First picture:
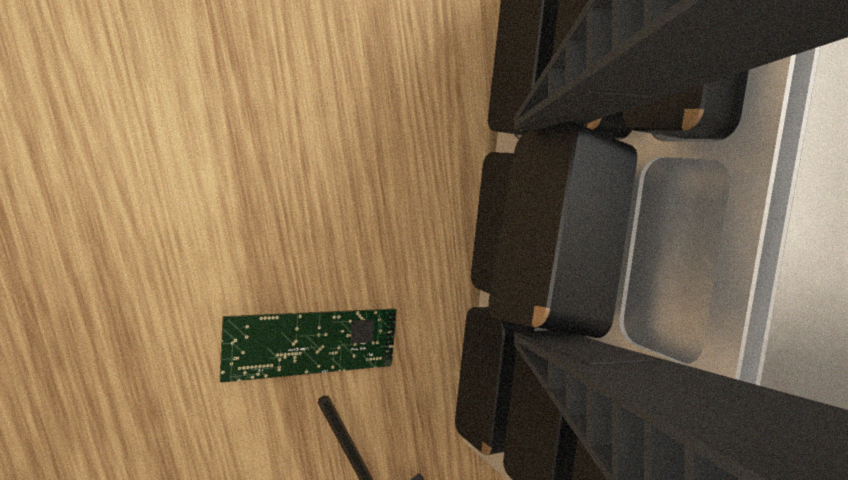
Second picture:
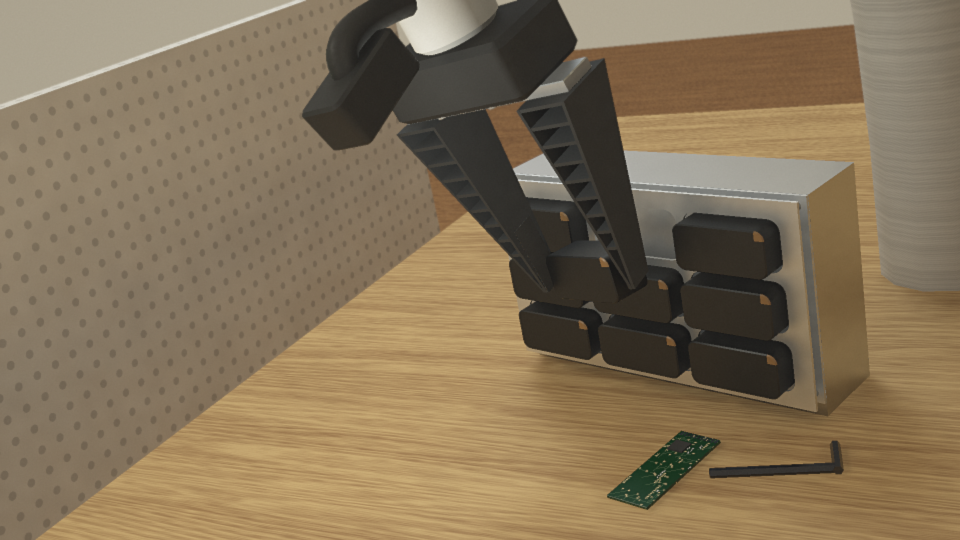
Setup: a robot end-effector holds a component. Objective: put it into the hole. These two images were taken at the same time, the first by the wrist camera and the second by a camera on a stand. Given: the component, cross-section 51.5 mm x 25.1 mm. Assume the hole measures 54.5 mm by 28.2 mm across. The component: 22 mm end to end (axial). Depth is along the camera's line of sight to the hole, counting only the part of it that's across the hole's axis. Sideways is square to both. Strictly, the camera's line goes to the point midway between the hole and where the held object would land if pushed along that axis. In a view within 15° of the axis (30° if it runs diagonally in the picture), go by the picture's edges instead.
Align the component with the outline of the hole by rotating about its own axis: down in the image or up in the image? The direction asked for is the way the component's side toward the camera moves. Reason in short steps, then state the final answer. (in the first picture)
Across its leading end, its midline runs from (577, 331) to (605, 151)
Matched to the hole, that would run from (567, 328) to (616, 150)
So it's rolled about 9° up in the image
Final answer: down

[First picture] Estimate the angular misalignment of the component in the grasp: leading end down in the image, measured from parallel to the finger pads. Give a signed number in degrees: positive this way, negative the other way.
12

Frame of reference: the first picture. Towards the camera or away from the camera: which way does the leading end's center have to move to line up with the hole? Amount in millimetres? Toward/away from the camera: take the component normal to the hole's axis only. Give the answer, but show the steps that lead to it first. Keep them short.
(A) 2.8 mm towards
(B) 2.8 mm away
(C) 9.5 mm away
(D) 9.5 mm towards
The first picture: leading end at (591, 240), hole at (669, 257)
The second picture: leading end at (610, 262), hole at (634, 231)
Let g be the gap along the axis, d the offset away from the first picture's camera, and s the offset downward in the first picture
s ≈ -4.4 mm
In the first picture it looks 19.6 mm out along the axis: 0.62 g + 0.79 d + 0.02 s = 19.6
In the second picture it looks 7.2 mm across the axis (down is positive): 0.93 d + 0.37 s = 7.2
Solving: g = 19.7 mm, d = 9.5 mm
Final answer: D

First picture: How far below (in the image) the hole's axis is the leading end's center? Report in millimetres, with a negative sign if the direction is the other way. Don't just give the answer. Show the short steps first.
Leading end at (591, 240), hole at (669, 257)
Gap along the axis ≈ 19.8 mm
Pushed straight in, it lands at (641, 241)
Its miss has a component of 15.5 px up in the image
Scale that way ≈ 3.55 px/mm
Offset = 15.5 / 3.55 = 4.4 mm
Final answer: -4.4

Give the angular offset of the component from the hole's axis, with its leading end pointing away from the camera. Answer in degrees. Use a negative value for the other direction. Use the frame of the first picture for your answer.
-1

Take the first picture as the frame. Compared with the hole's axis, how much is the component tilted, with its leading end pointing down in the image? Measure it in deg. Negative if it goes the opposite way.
11

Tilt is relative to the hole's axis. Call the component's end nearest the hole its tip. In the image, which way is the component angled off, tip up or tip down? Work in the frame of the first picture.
Tip down
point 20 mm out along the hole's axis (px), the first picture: (617, 257)
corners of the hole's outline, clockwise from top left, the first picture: (643, 156), (734, 160), (699, 371), (616, 338)
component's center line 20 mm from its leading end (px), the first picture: (534, 224)
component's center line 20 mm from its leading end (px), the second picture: (582, 277)
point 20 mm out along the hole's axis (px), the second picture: (611, 245)
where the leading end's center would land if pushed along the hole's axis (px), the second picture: (632, 248)
